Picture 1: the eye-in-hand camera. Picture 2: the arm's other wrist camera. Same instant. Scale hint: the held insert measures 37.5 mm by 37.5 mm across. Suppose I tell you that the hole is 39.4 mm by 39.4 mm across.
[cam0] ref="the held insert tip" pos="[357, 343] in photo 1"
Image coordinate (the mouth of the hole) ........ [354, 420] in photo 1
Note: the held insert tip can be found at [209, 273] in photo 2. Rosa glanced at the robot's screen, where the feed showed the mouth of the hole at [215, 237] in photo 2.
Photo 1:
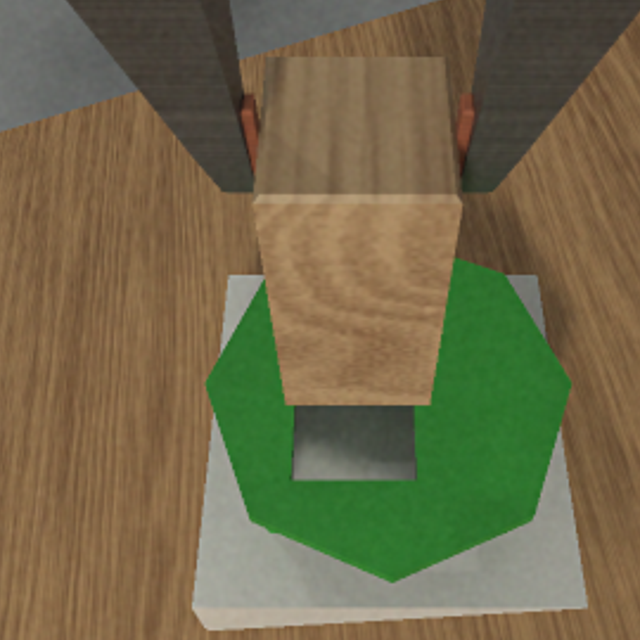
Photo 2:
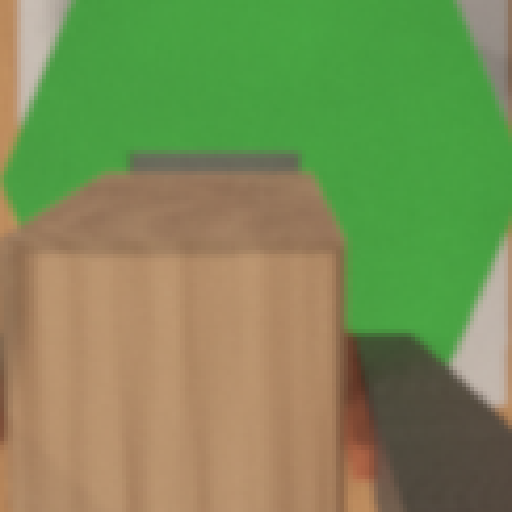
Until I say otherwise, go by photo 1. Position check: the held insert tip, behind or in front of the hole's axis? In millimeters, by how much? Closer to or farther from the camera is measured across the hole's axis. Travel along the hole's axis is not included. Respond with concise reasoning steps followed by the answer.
Tip at [357, 343], hole at [354, 420]
Gap along the axis ≈ 52.0 mm
Pushed straight in, it lands at [357, 421]
Its miss has a component of 1.0 px toward the viewer
Scale that way ≈ 2.92 px/mm
Offset = 1.0 / 2.92 = 0.3 mm
=> in front, 0.3 mm

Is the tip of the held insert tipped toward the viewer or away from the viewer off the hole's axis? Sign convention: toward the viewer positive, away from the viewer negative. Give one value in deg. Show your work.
Tip at [357, 343]
50 mm back along its center line: [357, 241]
If it were straight, that would be at [357, 237]
The difference has a component of 3.4 px toward the viewer
At about 3.56 px/mm, that's 3.4 / 3.56 = 1.0 mm
Its back end leans asin(1.0 / 50) = 1° that way, so its tip points away from the viewer
=> -1

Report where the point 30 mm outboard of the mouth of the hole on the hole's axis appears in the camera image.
[354, 378]

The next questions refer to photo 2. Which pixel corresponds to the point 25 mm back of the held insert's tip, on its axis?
[202, 299]

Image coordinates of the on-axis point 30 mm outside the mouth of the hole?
[209, 255]

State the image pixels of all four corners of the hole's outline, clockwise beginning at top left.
[128, 152], [301, 151], [302, 321], [131, 321]

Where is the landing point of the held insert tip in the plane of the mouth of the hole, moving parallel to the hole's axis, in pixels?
[220, 239]
